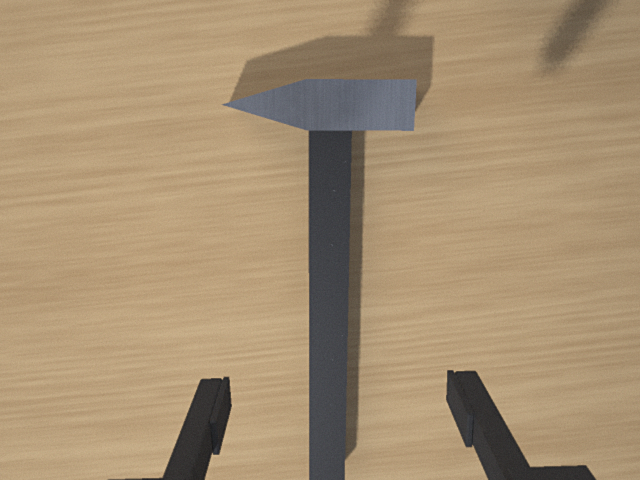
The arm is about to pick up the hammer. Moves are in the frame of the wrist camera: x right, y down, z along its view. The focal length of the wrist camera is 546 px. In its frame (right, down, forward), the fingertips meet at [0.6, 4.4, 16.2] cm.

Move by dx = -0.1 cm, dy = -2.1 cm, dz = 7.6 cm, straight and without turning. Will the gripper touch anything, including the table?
No.

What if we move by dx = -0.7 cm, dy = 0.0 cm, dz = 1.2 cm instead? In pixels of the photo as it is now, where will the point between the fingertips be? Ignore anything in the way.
[314, 377]

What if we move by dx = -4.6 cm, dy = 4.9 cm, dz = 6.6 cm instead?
[222, 463]

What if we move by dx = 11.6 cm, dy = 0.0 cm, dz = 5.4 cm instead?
[626, 351]

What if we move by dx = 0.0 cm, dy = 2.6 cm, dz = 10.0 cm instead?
[331, 385]
